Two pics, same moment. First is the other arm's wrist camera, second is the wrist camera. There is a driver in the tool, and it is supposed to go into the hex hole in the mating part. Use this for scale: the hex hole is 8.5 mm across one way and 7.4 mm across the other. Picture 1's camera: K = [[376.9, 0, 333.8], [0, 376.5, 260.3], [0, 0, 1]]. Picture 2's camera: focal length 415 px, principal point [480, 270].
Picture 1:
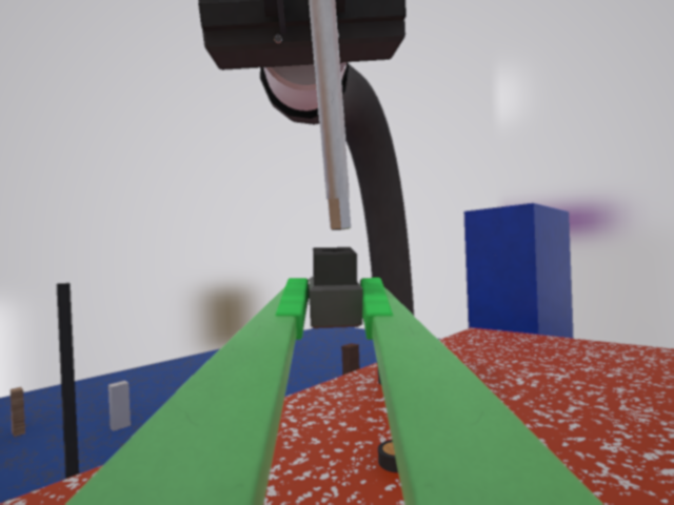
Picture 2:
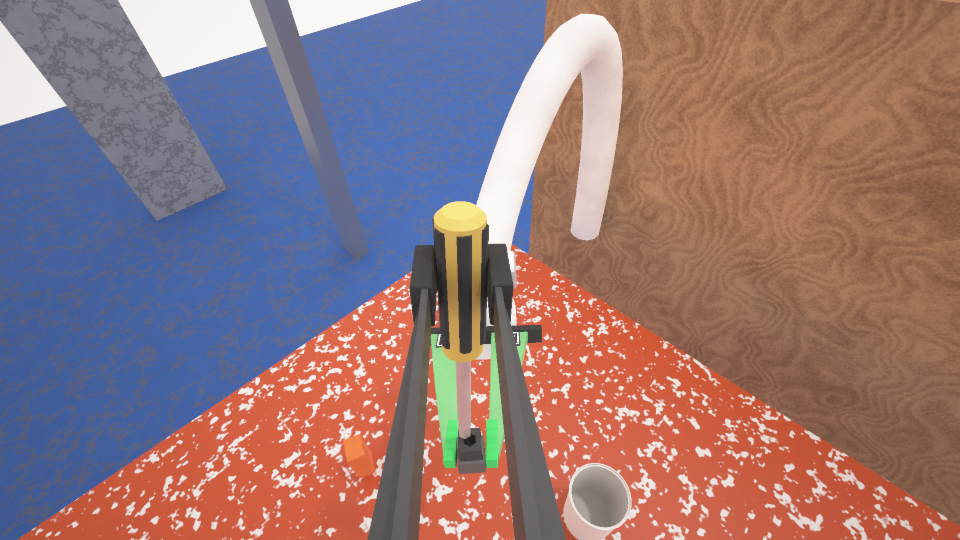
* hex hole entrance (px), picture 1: [333, 249]
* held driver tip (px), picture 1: [340, 229]
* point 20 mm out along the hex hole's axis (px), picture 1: [333, 187]
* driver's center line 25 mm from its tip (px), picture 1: [334, 149]
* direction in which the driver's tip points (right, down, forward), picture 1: [0.08, 0.98, 0.17]
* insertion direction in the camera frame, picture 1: [0.01, 0.99, 0.17]
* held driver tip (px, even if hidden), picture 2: [464, 433]
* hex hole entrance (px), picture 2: [469, 439]
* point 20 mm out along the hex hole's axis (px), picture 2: [466, 420]
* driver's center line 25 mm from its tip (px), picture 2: [464, 408]
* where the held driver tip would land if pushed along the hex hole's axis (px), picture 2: [465, 439]
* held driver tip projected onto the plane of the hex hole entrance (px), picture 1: [340, 249]
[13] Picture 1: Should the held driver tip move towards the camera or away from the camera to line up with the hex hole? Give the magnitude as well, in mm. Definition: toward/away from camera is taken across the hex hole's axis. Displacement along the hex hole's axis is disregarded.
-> 0 mm
